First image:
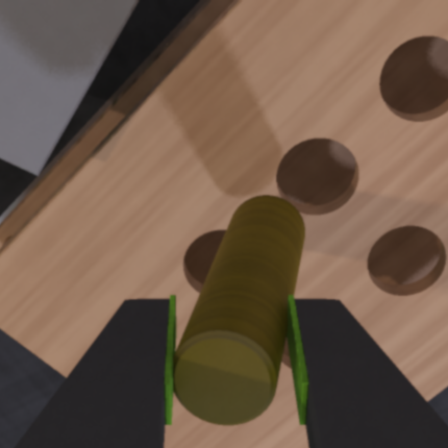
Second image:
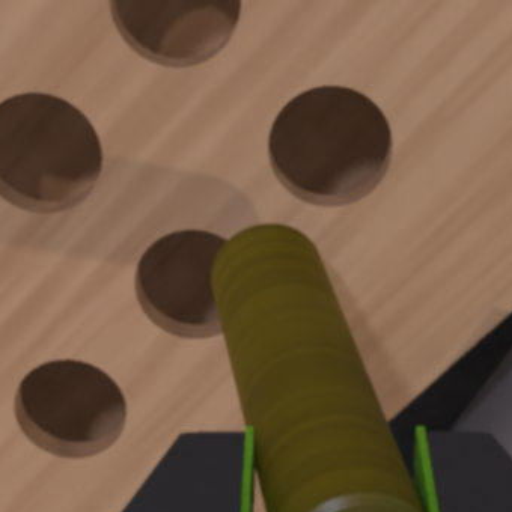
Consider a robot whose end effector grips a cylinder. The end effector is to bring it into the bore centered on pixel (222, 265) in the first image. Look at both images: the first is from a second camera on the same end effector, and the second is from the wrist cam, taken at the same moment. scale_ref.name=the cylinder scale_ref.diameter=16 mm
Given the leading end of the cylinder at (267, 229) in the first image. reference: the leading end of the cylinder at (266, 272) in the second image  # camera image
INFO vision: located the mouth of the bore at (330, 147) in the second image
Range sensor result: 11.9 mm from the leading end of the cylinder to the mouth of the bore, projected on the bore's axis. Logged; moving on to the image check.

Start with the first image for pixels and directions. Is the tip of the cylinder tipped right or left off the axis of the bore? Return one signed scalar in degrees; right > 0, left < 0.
9
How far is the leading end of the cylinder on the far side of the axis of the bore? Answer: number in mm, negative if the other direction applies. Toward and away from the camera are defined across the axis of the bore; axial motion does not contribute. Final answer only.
-14
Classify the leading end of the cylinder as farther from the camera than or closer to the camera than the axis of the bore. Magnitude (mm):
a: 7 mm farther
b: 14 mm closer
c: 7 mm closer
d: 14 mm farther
b
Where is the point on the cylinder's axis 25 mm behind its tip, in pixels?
(253, 276)
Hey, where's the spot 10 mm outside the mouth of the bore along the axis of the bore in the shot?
(223, 286)
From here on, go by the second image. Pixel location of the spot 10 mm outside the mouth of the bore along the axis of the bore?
(332, 169)
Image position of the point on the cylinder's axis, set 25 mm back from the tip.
(294, 361)
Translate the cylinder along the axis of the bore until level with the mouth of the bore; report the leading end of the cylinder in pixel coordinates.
(267, 241)
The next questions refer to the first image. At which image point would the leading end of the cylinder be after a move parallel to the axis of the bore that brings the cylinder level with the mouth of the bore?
(264, 207)
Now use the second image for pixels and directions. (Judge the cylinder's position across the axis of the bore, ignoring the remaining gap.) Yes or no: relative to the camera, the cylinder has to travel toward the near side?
Yes
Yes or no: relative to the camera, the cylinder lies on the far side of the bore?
Yes
